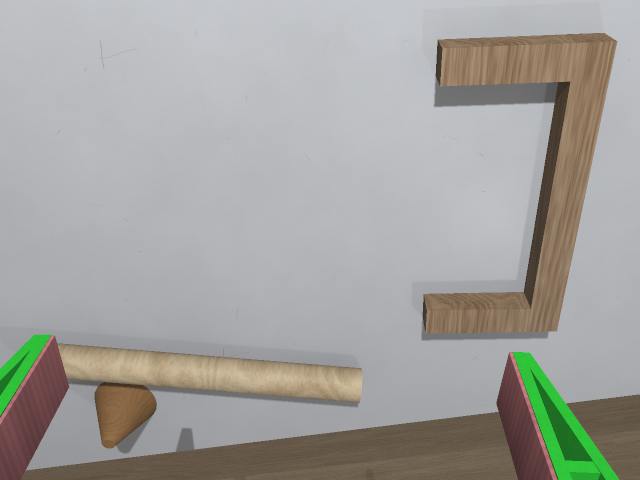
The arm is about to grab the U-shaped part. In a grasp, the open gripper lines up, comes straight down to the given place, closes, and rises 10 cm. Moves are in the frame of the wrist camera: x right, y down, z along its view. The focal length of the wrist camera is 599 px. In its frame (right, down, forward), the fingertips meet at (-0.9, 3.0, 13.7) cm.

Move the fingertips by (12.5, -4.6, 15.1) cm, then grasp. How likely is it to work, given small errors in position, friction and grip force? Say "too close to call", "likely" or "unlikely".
too close to call
